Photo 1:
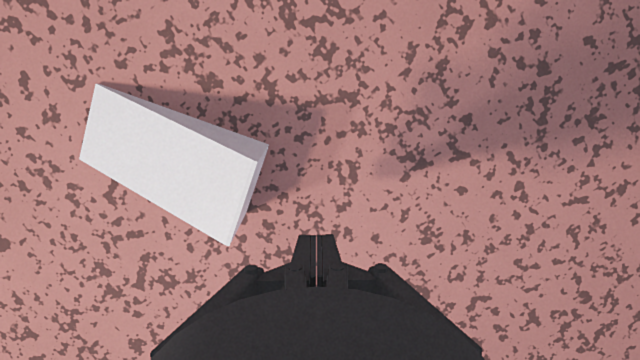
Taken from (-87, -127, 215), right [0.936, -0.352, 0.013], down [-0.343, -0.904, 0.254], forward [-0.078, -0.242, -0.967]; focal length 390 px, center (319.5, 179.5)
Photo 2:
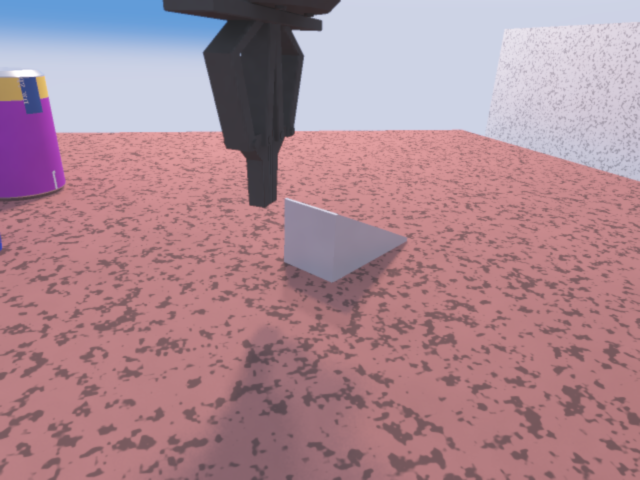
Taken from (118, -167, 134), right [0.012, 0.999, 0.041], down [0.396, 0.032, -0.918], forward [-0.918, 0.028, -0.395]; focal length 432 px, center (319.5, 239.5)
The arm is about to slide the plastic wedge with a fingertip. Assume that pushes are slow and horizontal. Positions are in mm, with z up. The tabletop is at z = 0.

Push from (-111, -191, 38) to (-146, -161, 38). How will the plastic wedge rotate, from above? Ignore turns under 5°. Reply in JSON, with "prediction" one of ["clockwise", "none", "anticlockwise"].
{"prediction": "none"}
